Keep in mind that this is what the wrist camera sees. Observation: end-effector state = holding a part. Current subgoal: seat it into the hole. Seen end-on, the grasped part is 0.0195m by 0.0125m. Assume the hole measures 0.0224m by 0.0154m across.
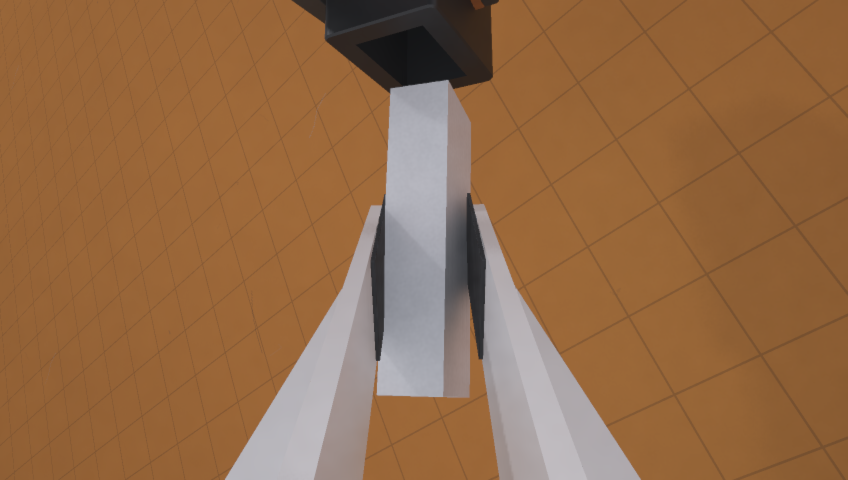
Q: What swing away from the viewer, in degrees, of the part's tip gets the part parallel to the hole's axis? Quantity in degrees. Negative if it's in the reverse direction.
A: -3
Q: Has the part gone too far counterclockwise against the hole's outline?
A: No
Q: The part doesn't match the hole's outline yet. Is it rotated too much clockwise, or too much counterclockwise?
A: It's rotated too much clockwise.
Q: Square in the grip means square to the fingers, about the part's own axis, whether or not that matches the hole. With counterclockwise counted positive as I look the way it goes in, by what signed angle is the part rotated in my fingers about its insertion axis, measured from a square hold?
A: 17°
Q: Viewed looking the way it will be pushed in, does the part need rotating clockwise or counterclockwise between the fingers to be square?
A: clockwise
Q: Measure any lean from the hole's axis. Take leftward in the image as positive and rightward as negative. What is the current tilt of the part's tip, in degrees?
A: -2°
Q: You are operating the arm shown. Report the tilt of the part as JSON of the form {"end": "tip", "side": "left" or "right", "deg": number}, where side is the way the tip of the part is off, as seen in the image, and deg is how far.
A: {"end": "tip", "side": "right", "deg": 2}
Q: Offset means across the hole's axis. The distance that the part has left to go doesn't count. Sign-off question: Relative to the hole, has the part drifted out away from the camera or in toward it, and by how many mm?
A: Out away from the camera, 5.0 mm
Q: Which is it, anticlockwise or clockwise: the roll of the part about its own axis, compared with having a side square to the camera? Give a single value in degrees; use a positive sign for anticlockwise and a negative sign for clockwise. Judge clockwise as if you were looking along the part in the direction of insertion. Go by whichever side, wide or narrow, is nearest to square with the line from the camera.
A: 18
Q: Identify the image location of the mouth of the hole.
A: (414, 61)
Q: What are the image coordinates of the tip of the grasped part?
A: (432, 106)
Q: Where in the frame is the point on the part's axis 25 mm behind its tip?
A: (430, 213)
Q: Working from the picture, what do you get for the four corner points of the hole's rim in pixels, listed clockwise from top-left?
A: (355, 44), (422, 25), (466, 75), (407, 89)
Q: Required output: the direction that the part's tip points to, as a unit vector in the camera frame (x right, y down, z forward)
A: [0.03, -0.96, 0.26]
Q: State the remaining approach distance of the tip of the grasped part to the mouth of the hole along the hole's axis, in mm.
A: 8.1 mm
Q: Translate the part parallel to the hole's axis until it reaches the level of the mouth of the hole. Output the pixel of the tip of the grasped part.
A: (432, 72)
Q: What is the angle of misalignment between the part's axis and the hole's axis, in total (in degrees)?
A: 3
